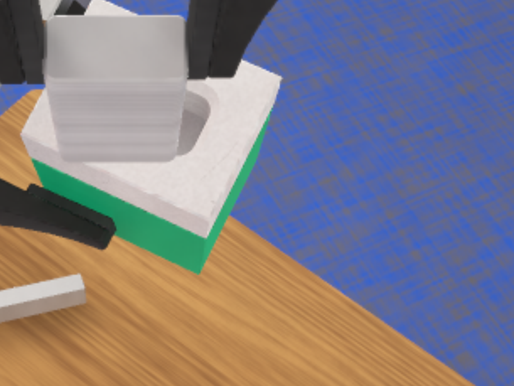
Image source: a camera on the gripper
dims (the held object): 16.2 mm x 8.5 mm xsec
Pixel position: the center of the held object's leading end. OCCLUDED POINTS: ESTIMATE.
(117, 135)
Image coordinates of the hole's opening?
(150, 104)
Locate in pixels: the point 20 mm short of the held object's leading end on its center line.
(115, 51)
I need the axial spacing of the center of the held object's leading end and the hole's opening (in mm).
20 mm
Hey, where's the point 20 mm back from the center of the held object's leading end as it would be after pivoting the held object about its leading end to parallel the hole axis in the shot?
(107, 59)
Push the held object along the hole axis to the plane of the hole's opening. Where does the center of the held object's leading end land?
(125, 187)
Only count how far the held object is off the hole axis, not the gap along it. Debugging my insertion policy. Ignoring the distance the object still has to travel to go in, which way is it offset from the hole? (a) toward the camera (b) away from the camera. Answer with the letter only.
a
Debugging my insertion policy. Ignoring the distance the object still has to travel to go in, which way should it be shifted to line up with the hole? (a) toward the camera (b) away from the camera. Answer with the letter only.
b
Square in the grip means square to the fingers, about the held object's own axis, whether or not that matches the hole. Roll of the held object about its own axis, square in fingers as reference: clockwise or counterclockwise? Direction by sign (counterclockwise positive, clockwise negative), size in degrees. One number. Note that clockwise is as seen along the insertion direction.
-1.5
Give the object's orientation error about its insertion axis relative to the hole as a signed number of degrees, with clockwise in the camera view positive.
-26.6°
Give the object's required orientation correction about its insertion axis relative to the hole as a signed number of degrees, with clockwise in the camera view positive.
26.6°
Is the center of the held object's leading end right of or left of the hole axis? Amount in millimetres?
Left, 5 mm
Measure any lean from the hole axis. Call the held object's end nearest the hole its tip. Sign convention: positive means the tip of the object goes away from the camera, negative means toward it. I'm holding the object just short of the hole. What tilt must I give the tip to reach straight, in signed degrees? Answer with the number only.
2.6
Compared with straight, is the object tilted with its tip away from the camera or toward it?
It's tilted with its tip toward the camera.
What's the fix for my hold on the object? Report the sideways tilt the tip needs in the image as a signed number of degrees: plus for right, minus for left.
3.0°
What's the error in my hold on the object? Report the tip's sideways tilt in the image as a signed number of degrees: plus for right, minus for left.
-3.0°
